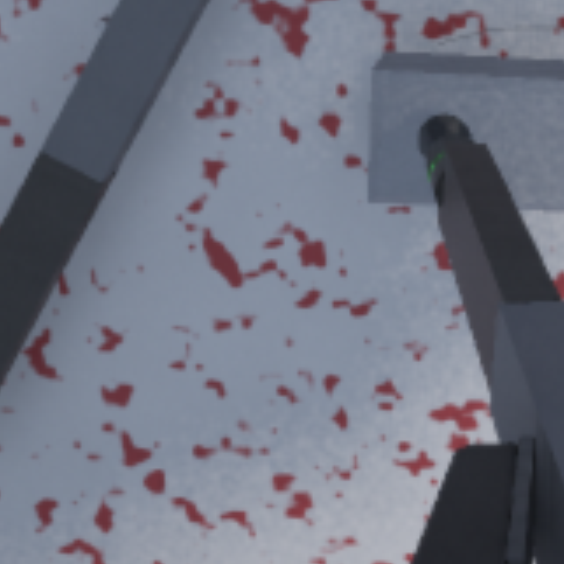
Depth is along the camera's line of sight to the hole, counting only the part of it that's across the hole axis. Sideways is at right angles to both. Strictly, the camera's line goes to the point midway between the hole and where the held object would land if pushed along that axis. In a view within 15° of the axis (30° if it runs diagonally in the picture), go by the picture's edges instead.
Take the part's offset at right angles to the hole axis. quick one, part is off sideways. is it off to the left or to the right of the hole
to the right

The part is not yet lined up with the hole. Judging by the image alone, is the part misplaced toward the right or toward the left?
Toward the right

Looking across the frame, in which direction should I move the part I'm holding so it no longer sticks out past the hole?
To the left.

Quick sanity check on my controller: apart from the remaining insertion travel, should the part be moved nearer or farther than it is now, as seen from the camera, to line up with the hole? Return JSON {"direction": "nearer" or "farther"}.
{"direction": "farther"}

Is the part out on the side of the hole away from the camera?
No

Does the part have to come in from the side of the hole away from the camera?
No

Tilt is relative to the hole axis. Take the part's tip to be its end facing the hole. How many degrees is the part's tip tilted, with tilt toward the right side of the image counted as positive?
-13°

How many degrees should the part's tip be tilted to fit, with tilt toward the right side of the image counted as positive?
13°

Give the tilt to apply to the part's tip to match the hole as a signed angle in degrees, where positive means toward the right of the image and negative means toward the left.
+13°
